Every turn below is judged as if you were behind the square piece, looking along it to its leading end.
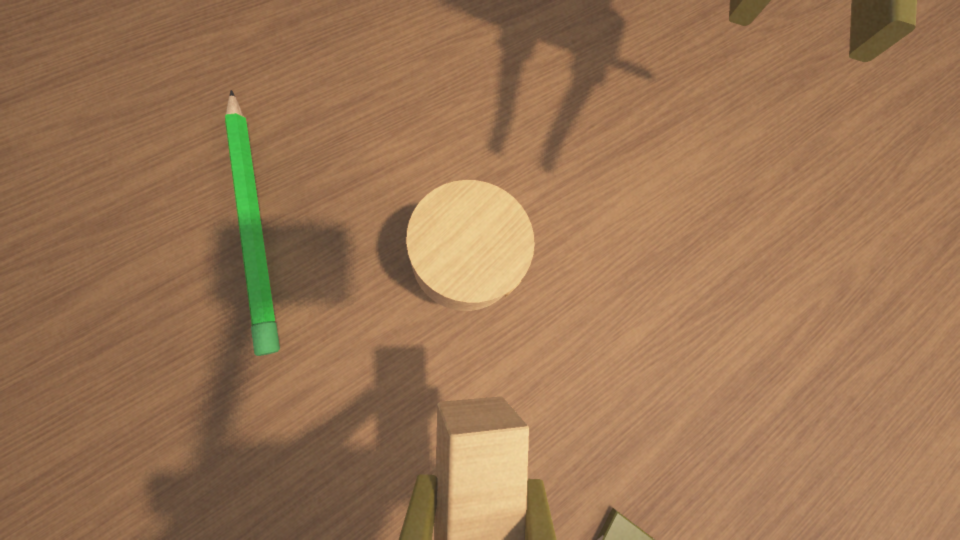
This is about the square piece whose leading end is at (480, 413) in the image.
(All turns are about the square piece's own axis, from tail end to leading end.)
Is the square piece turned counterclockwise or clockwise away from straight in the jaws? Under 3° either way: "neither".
Clockwise
